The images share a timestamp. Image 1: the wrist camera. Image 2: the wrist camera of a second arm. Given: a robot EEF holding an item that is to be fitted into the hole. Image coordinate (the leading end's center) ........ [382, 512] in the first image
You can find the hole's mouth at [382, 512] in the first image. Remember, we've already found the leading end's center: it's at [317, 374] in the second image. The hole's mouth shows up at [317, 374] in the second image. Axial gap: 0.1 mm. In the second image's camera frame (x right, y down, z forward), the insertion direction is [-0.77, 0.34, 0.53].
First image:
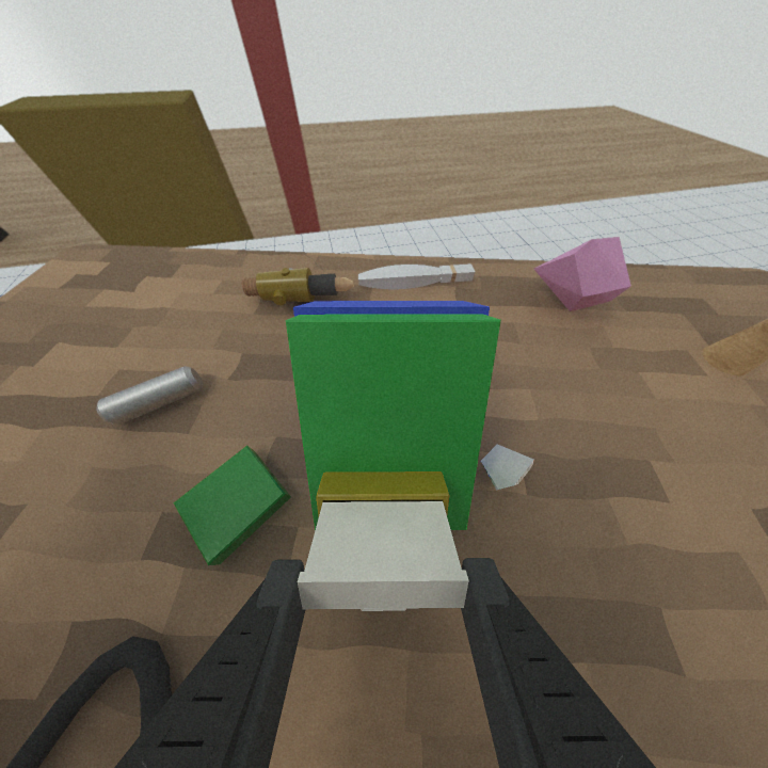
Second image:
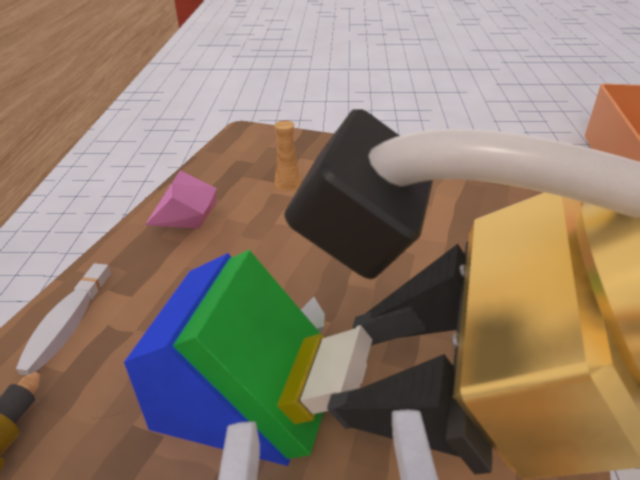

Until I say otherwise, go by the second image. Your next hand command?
It's lined up and straight, so slide it straight in.
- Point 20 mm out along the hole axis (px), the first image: [383, 591]
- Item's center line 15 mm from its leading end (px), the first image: [383, 567]
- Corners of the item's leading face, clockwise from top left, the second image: [322, 338], [333, 351], [312, 414], [299, 400]
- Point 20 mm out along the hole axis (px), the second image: [356, 364]
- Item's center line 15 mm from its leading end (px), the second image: [346, 366]
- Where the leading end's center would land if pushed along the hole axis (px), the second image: [317, 374]
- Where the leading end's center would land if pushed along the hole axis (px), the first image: [382, 512]
